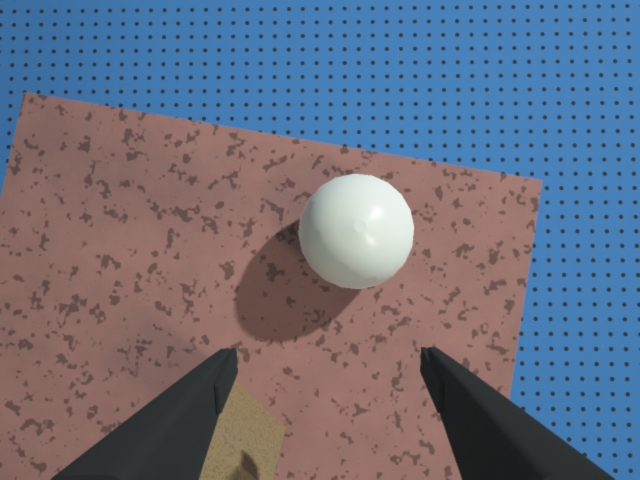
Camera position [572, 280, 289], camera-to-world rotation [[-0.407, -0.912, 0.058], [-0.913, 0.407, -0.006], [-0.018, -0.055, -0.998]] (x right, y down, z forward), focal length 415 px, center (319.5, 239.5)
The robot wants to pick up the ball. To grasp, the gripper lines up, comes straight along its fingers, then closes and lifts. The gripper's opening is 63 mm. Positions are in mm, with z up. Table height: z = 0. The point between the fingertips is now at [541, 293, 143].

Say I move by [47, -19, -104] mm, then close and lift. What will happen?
A finger hits the ball on the way in.

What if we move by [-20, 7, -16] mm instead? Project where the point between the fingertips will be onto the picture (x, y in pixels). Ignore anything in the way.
[334, 406]

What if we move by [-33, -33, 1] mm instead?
[455, 410]

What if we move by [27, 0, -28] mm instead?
[302, 284]

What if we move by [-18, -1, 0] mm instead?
[352, 407]
